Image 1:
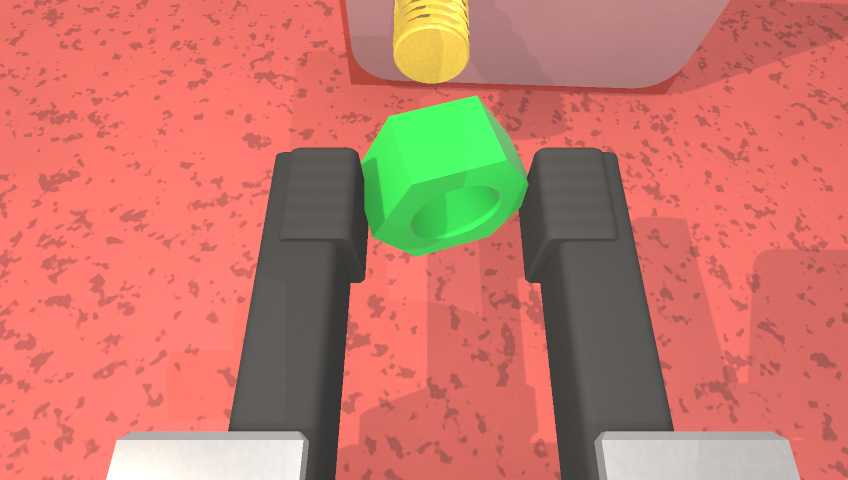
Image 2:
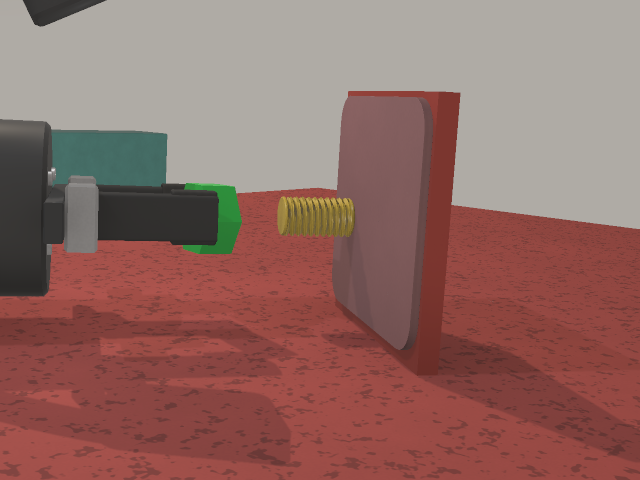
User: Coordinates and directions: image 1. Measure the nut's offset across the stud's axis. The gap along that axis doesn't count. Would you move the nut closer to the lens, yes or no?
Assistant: Yes

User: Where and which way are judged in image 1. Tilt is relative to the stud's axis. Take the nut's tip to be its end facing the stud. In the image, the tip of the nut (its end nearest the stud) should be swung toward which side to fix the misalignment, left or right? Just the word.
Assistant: right

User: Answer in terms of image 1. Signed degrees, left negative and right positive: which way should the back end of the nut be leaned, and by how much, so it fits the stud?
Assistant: -17°

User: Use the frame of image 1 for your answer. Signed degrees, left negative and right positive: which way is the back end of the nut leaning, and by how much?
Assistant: +17°
